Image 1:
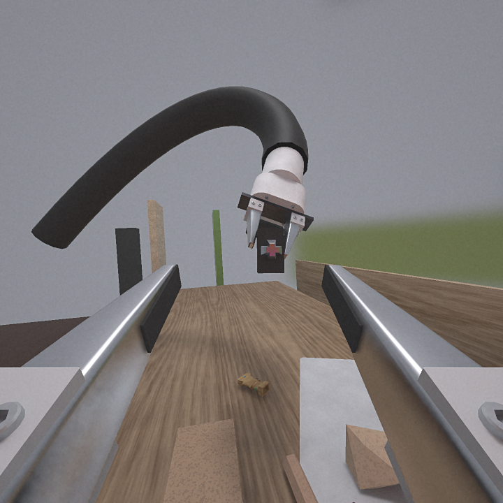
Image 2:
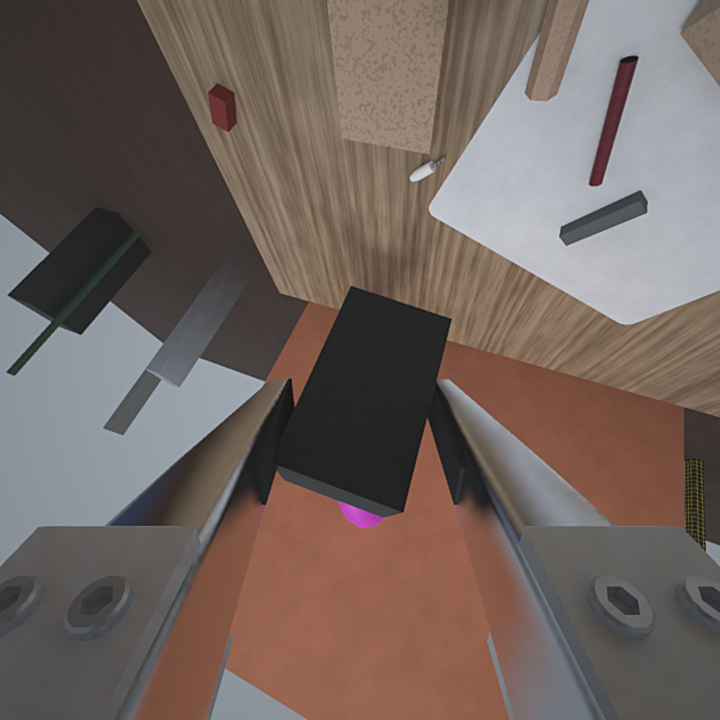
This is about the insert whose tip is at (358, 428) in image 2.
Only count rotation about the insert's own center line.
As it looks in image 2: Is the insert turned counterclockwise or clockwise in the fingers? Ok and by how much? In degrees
19° clockwise
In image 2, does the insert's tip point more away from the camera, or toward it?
away
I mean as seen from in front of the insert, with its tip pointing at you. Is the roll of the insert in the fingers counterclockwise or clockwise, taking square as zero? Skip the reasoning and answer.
counterclockwise
